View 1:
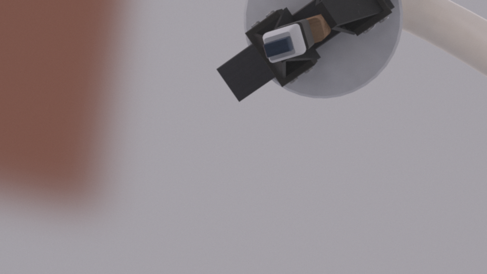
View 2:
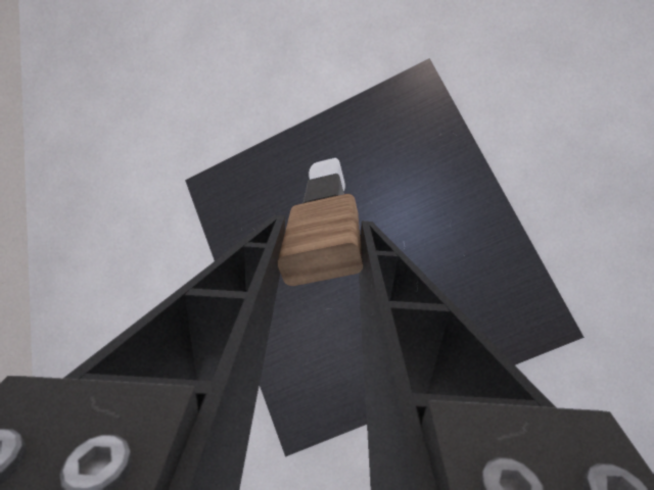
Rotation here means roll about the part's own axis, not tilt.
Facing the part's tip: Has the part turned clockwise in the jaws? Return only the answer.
Yes
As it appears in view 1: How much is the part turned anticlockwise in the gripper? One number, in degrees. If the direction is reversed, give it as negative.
-18
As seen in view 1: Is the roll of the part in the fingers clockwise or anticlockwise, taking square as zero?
Clockwise
